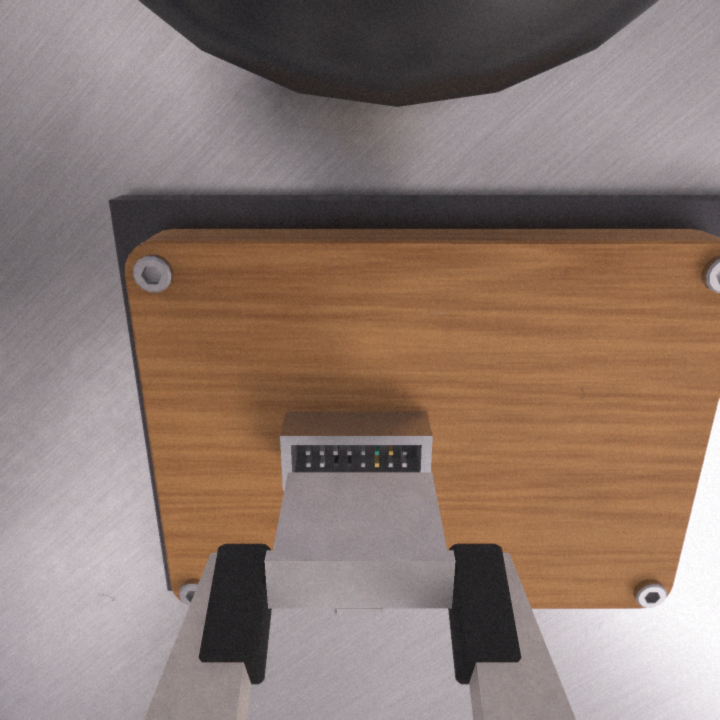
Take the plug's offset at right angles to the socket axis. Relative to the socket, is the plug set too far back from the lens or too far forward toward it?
Too far forward toward the lens, 1.7 mm.
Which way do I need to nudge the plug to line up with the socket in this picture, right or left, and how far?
Left, 0.7 mm
